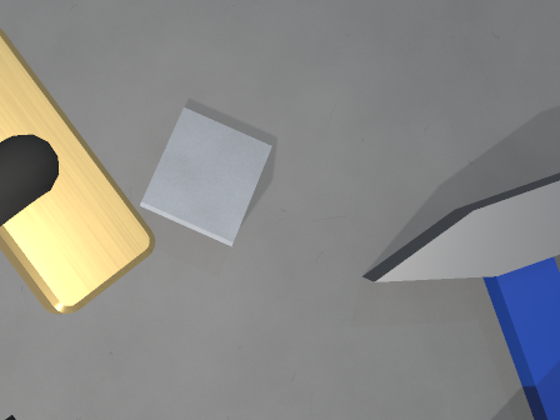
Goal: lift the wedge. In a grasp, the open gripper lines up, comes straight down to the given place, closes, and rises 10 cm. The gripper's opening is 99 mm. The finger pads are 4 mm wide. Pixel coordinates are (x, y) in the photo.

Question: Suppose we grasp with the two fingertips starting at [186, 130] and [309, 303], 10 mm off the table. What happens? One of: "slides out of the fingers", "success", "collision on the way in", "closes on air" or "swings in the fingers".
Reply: slides out of the fingers
